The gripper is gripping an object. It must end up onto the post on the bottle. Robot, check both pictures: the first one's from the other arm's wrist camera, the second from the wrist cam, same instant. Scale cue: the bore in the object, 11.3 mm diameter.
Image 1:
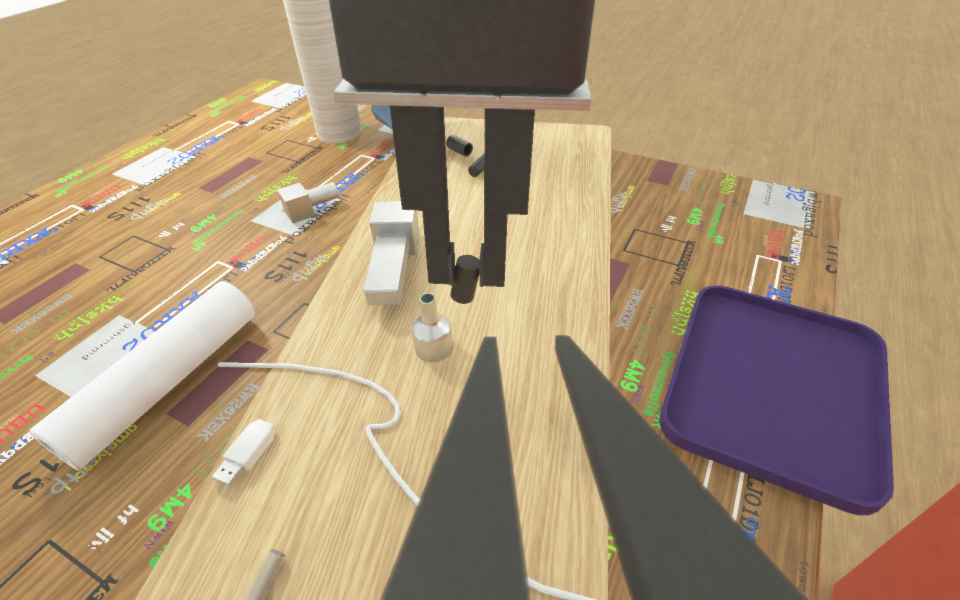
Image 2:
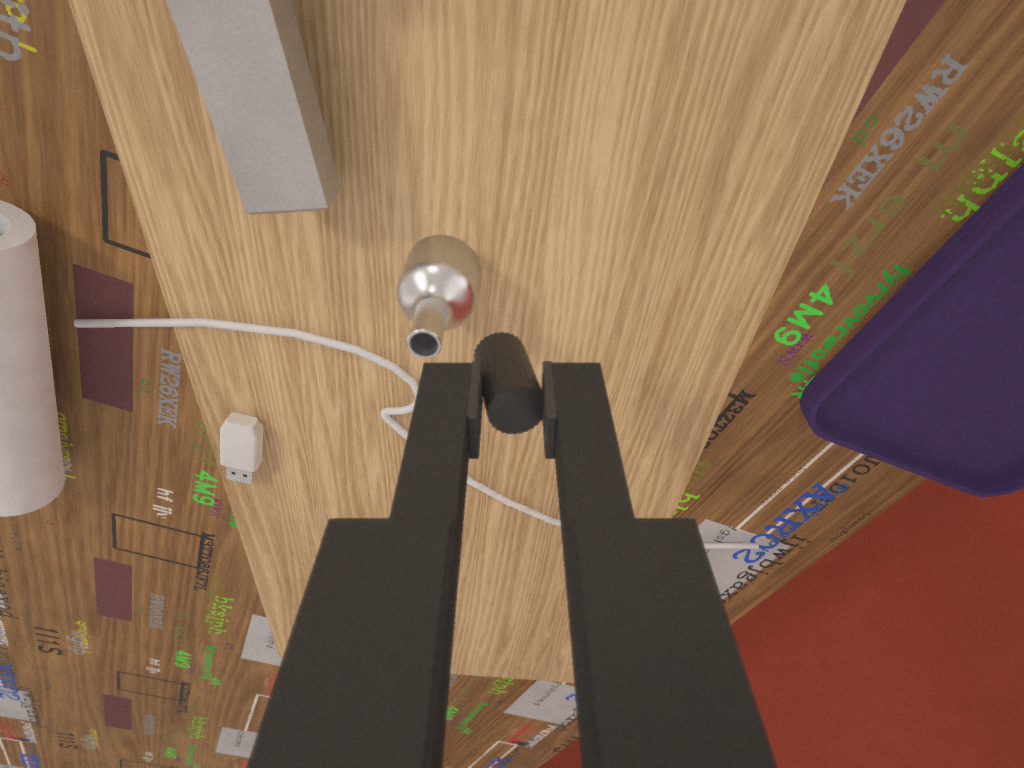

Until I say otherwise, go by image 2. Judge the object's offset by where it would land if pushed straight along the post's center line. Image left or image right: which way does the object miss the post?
Image right
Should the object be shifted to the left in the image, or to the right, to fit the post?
It should be shifted to the left.
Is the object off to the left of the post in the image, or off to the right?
It's off to the right.
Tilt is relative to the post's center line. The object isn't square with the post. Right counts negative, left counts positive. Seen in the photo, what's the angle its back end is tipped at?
-11°
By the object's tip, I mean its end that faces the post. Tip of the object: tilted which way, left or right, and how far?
11° to the left
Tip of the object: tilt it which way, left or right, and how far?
11° to the right
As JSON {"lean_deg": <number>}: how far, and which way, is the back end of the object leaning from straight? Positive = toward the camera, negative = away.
{"lean_deg": 6}
